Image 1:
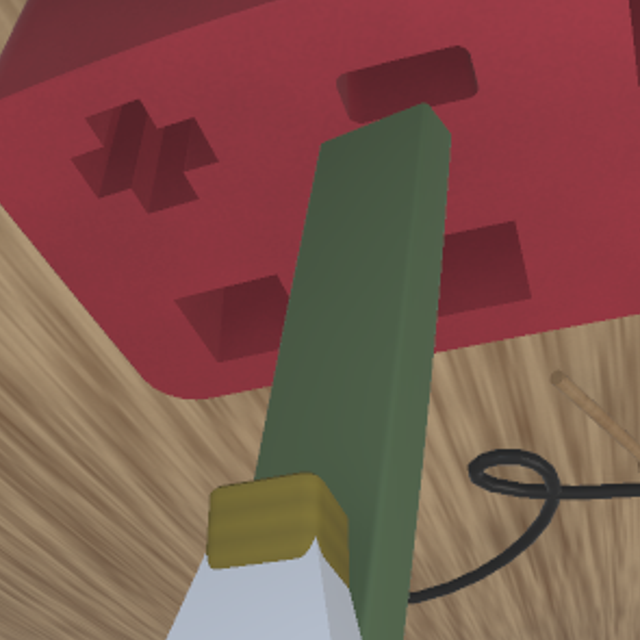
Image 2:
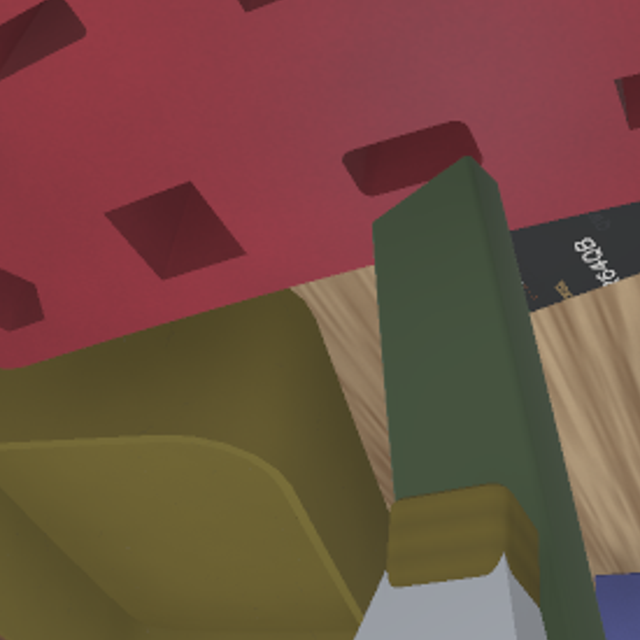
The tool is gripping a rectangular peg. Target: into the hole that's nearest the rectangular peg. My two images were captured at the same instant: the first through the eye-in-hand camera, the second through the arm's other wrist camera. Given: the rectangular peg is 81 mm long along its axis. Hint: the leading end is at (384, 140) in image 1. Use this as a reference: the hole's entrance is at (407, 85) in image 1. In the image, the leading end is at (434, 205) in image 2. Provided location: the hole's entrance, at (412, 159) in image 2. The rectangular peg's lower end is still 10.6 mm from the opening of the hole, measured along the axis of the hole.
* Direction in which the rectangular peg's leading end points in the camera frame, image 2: [-0.15, -0.77, 0.62]
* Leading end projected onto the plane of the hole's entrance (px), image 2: (438, 151)
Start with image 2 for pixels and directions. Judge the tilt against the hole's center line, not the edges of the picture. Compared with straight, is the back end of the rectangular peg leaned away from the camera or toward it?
Toward the camera
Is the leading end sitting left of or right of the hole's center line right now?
Right
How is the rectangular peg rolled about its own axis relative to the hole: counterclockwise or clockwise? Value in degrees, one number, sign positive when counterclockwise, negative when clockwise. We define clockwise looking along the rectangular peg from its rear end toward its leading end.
17
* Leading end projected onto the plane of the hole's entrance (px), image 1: (380, 92)
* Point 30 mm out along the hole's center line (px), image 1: (427, 240)
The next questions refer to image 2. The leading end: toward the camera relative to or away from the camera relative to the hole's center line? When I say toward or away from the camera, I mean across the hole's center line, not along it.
Toward
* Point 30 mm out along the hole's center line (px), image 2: (395, 328)
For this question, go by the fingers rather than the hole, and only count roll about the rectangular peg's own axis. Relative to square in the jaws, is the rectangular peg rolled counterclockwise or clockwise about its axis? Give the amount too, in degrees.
Counterclockwise, 17°
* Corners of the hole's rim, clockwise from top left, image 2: (337, 154), (464, 117), (486, 165), (364, 199)
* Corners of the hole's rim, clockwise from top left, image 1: (332, 76), (467, 43), (481, 95), (352, 126)
